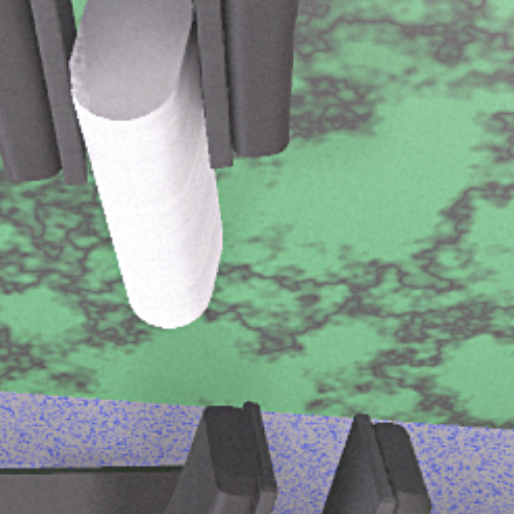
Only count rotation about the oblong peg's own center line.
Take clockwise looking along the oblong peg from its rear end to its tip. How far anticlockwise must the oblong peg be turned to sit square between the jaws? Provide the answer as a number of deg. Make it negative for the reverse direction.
18
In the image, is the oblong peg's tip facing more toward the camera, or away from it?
Away
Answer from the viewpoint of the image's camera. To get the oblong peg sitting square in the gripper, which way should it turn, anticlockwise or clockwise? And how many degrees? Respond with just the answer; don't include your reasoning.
18 degrees anticlockwise
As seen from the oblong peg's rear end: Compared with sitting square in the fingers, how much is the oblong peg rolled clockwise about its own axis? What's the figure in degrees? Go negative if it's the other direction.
18
